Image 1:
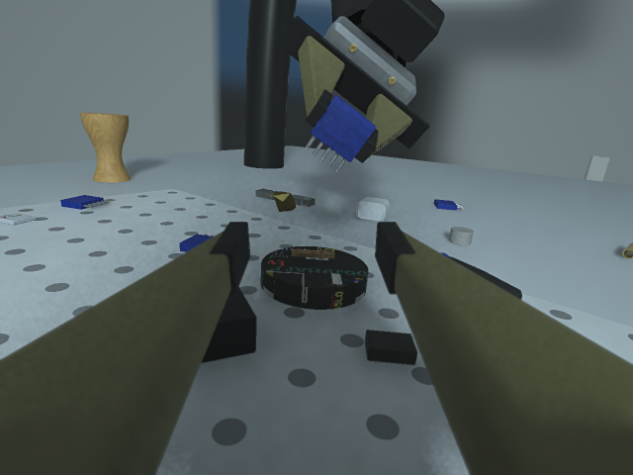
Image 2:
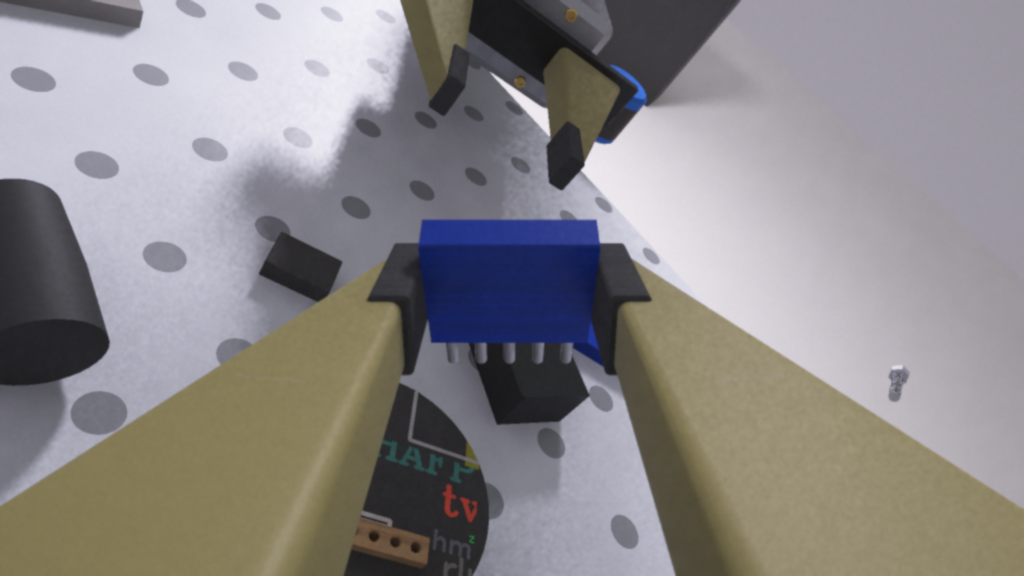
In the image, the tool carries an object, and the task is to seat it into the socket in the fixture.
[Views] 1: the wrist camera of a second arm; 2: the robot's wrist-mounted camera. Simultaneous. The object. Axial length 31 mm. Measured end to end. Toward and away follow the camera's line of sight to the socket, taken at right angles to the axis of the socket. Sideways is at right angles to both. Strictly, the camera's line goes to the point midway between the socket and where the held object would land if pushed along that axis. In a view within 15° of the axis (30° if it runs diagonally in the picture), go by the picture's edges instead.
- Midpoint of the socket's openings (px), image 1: (313, 251)
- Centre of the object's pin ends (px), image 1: (321, 160)
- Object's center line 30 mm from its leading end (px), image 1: (354, 112)
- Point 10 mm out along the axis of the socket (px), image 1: (314, 236)
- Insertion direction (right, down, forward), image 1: [-0.07, 0.94, 0.33]
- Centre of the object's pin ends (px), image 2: (509, 359)
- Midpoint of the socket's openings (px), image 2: (374, 535)
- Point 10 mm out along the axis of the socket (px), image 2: (393, 517)
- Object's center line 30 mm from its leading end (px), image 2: (509, 236)
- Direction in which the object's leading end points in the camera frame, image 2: [0.00, 0.68, 0.73]
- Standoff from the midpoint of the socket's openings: 56.5 mm
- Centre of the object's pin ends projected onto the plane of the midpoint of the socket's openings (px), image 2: (381, 491)
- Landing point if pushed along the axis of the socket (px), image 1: (313, 258)
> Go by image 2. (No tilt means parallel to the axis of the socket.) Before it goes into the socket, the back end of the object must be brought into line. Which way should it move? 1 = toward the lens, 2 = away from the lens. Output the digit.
2
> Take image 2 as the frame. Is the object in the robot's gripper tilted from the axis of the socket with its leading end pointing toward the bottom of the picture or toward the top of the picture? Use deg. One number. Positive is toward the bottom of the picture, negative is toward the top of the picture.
24.2
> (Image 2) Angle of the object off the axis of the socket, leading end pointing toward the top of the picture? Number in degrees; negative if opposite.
-24.2
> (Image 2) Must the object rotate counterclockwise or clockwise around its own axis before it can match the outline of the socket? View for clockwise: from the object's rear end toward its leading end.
Clockwise
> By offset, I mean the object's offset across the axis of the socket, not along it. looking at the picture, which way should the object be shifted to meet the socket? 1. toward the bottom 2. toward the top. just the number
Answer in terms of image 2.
1
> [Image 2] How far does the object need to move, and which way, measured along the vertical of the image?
5.9 mm toward the bottom
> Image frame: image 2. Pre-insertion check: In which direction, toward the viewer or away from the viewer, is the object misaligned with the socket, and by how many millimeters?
Away from the viewer, 8.8 mm
